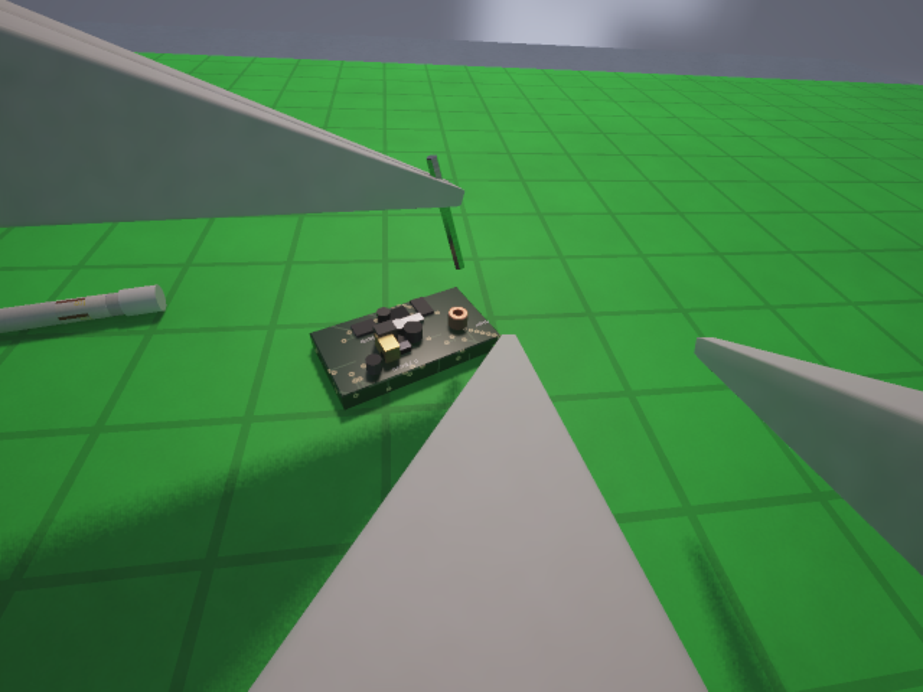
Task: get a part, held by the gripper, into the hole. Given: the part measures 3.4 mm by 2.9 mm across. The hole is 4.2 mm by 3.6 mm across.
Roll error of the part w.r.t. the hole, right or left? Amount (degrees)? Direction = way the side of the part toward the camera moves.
Unclear from this view: somewhere between 25° left and 29° right. I'd look again from closer, or from another side.
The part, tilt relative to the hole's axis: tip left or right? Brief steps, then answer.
Tip at [460, 267]
30 mm back along its center line: [437, 179]
If it were straight, that would be at [466, 177]
The difference has a component of 28.8 px left
At about 3.63 px/mm, that's 28.8 / 3.63 = 7.9 mm
Its top leans asin(7.9 / 30) = 15° that way, so its tip points right
Final answer: Right
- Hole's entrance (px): [458, 312]
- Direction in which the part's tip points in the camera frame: [0.20, 0.70, 0.68]
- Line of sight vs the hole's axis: 49°
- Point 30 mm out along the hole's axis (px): [463, 238]
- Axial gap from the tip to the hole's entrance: 19.0 mm
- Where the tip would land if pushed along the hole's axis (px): [457, 311]
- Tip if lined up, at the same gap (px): [461, 268]
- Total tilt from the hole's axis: 15°
